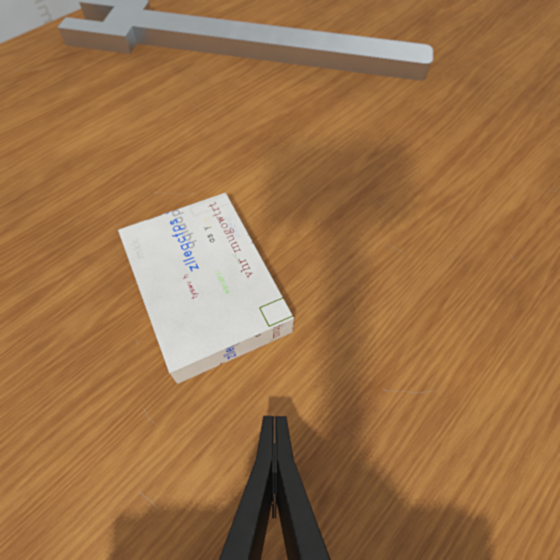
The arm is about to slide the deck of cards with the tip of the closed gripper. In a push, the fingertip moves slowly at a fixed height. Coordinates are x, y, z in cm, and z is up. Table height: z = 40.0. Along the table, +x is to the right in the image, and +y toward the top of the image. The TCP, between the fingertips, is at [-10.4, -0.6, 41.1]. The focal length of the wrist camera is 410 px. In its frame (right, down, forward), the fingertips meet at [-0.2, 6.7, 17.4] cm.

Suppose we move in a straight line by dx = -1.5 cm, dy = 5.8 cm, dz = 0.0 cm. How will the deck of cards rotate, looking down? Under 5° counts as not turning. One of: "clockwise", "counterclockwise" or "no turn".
counterclockwise
